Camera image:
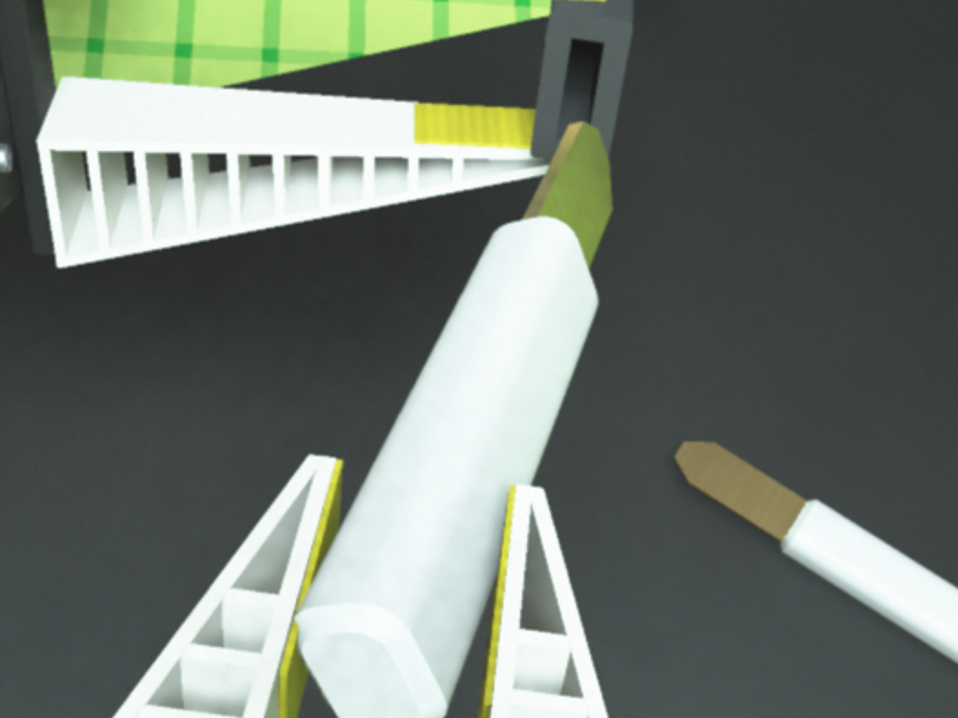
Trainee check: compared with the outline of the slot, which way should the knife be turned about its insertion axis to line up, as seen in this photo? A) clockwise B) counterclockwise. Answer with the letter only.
A

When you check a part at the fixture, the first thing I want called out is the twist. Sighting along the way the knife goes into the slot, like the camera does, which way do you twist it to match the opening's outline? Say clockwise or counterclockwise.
clockwise

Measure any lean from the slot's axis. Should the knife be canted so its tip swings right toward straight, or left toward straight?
Left

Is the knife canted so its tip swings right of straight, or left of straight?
Right

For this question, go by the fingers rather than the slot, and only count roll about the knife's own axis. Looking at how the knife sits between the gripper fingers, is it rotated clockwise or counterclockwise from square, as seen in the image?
Counterclockwise

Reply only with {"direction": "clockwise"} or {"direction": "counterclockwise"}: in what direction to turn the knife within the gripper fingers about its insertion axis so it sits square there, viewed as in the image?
{"direction": "clockwise"}

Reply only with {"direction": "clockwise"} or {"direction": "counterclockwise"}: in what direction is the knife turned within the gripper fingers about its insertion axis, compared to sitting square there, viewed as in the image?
{"direction": "counterclockwise"}

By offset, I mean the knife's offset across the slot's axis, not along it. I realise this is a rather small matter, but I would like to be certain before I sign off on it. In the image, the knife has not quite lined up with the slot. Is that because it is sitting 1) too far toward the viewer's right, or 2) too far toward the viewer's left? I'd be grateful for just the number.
1
